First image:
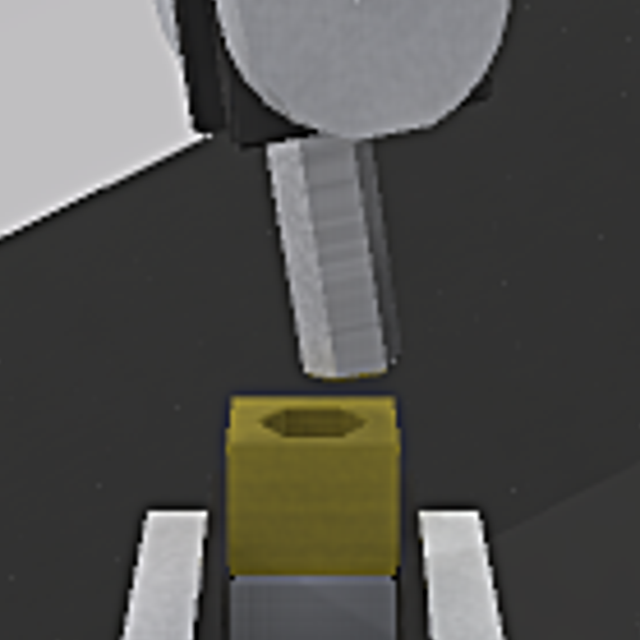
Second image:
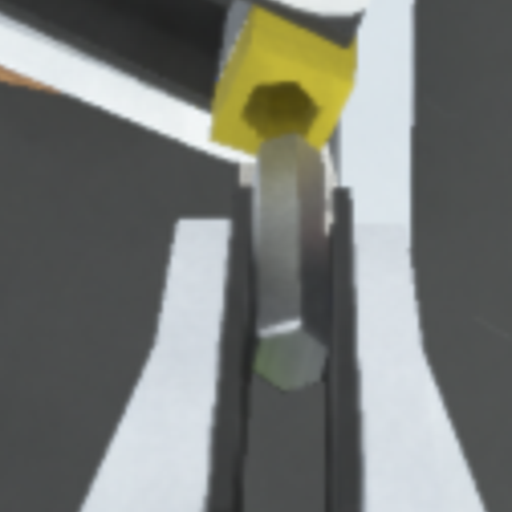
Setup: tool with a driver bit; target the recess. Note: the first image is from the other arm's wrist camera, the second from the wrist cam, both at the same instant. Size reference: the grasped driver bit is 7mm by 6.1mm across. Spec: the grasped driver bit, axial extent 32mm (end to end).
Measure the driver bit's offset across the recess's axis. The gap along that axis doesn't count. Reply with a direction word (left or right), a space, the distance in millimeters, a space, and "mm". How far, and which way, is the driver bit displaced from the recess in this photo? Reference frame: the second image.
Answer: right 1.1 mm
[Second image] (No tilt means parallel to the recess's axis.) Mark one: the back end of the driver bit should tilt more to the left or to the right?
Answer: left
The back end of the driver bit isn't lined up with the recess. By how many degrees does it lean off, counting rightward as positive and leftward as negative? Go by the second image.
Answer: +2.7°
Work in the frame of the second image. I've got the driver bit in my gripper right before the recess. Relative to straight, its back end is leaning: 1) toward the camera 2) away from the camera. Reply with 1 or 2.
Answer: 1
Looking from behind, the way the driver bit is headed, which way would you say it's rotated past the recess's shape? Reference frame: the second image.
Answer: Counterclockwise.
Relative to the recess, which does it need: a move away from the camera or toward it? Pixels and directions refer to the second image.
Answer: toward
